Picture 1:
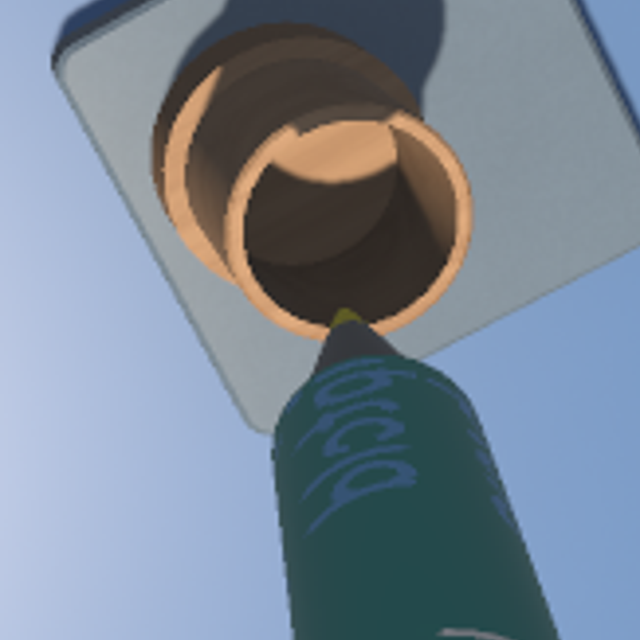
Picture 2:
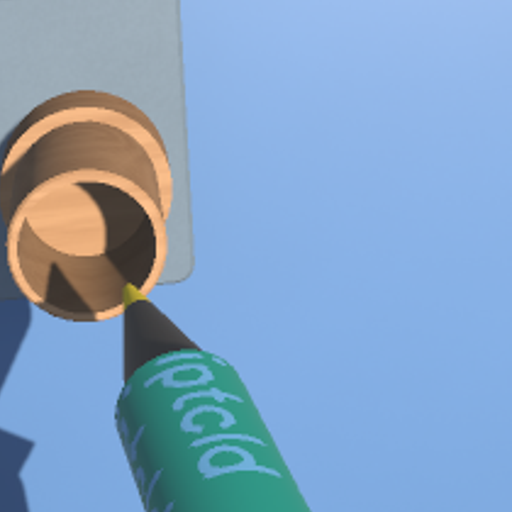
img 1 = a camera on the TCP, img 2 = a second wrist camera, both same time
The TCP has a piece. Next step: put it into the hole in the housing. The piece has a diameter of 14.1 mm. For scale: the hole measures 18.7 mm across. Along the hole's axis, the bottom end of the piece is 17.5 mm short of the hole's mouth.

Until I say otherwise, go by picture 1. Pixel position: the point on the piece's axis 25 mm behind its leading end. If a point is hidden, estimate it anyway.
(369, 421)

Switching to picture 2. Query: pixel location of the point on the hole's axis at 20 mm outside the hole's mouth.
(88, 307)

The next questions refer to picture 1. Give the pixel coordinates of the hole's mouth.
(350, 225)

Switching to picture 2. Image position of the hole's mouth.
(86, 249)

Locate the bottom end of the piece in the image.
(128, 289)

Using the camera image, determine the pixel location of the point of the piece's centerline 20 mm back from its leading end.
(160, 362)

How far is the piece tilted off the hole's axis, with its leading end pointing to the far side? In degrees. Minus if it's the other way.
-3

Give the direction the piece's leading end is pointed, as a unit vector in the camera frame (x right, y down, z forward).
[-0.09, -0.54, 0.84]

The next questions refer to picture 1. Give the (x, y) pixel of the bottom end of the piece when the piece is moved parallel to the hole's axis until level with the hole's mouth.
(300, 261)

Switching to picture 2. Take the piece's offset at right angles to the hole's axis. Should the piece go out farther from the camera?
Yes

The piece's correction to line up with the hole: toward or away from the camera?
Away

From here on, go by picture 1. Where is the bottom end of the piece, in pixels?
(344, 316)

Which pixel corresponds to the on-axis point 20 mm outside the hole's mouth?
(406, 286)

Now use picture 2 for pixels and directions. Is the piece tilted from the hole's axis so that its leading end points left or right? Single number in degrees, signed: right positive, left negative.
-8

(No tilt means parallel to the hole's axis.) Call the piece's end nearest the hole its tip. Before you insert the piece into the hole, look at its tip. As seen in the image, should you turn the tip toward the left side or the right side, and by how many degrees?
The right side, 8 degrees

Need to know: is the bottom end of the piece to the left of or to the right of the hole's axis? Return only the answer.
right

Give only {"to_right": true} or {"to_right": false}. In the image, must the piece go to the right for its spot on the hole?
{"to_right": false}

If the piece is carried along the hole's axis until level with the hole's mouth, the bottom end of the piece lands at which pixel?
(124, 239)

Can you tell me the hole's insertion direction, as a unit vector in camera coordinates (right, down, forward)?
[0.06, -0.51, 0.86]

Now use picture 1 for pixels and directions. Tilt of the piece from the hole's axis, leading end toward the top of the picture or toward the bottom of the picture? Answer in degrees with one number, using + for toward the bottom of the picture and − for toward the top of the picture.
-1
